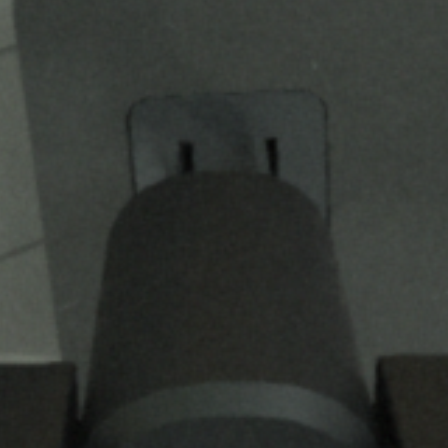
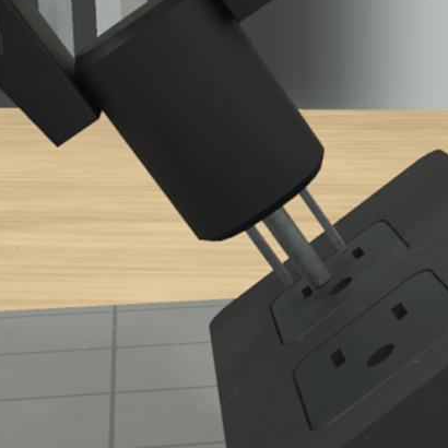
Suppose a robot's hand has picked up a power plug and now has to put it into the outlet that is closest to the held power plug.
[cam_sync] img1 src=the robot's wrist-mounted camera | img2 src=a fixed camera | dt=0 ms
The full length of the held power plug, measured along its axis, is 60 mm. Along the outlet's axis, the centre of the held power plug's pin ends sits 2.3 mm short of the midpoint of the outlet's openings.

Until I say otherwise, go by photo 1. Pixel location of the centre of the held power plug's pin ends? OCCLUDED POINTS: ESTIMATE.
(216, 186)

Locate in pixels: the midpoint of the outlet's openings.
(230, 190)

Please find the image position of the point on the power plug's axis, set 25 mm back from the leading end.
(220, 288)

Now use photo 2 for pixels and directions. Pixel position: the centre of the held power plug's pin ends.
(319, 273)

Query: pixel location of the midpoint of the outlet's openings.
(336, 278)

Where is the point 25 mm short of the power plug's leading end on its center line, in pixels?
(246, 171)

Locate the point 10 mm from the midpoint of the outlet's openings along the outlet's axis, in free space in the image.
(305, 239)

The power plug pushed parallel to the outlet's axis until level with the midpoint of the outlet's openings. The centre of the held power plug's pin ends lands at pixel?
(326, 282)

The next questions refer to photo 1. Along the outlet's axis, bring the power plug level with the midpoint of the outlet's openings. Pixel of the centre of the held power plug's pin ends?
(216, 179)

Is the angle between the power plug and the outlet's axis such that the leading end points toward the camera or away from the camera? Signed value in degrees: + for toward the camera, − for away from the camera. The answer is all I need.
2

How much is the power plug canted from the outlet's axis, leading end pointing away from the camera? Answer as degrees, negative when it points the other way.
-2

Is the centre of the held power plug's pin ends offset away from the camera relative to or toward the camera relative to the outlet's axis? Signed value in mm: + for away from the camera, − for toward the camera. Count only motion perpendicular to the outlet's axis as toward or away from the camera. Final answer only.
-1.9

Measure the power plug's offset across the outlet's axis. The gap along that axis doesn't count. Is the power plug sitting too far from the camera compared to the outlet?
No

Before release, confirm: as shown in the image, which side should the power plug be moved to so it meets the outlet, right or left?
Right

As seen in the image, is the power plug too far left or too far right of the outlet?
Too far left

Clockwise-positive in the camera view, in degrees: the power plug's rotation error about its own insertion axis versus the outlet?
3°

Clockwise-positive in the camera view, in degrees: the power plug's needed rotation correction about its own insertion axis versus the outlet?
-3°

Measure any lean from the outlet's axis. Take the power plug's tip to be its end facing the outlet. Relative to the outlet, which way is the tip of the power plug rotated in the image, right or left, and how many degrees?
Left, 3 degrees

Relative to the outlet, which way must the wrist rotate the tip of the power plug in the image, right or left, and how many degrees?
Right, 3 degrees

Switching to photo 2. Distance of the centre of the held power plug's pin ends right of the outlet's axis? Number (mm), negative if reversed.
-2.0

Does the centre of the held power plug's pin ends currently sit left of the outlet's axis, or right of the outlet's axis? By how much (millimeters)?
2.0 mm left
